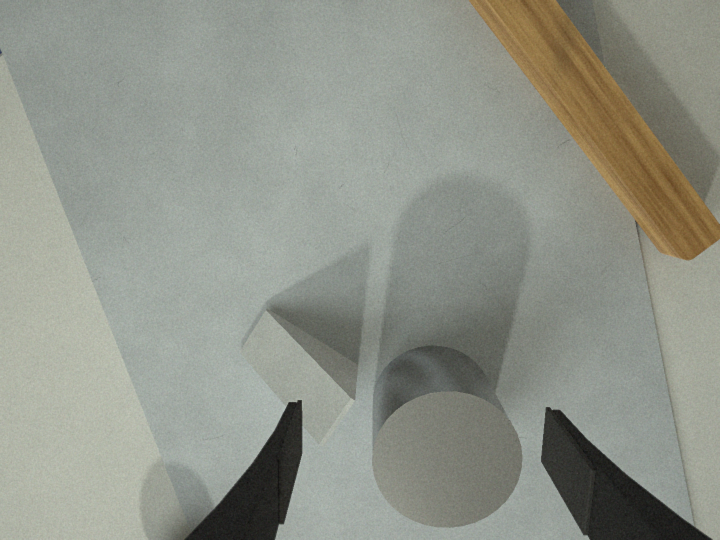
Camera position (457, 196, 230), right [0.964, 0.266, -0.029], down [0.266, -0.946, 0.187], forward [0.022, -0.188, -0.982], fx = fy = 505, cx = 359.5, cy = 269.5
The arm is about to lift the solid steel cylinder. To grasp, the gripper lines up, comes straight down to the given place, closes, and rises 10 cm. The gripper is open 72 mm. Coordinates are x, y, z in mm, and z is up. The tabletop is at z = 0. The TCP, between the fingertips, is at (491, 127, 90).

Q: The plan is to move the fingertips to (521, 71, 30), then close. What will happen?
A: It slips out as the fingers close.

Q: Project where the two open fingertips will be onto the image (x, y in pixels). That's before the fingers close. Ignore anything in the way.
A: (355, 490) and (519, 495)

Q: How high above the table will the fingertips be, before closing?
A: 30 mm

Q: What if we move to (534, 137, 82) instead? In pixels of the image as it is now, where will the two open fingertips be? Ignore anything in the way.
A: (444, 421) and (676, 428)

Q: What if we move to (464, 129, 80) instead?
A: (226, 385) and (453, 391)

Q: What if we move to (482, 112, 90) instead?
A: (261, 460) and (497, 468)

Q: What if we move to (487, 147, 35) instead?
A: (324, 313) and (504, 317)
